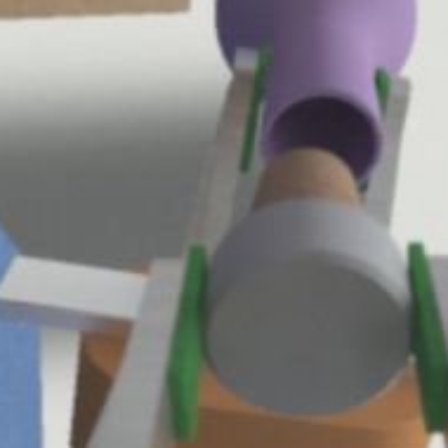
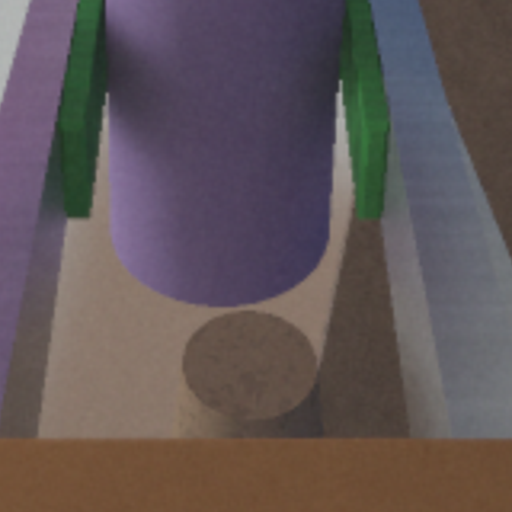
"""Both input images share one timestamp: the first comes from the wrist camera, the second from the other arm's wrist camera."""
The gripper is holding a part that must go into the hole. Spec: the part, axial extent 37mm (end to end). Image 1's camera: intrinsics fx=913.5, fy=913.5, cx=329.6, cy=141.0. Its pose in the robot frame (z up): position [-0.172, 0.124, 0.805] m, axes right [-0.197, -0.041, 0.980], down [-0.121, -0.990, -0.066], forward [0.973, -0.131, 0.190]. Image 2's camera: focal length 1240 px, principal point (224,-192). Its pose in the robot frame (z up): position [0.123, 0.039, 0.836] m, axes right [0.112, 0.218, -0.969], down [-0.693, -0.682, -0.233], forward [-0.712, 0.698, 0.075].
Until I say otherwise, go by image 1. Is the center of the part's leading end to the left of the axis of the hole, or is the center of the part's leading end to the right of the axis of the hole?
left

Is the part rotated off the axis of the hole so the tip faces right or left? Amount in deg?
0°

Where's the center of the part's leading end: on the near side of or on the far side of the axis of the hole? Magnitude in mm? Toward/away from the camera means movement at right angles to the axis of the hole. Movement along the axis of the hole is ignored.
4.3 mm to the near side

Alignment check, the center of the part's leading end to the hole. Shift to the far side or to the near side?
far side
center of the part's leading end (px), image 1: (306,191)
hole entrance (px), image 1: (322,145)
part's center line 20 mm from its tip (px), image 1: (307,263)
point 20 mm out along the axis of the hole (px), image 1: (324,201)
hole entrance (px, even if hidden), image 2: (220,226)
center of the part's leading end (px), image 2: (249,362)
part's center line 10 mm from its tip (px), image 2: (247,423)
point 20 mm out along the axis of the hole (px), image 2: (217,364)
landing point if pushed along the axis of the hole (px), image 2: (255,204)
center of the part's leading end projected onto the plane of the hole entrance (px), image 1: (305,125)
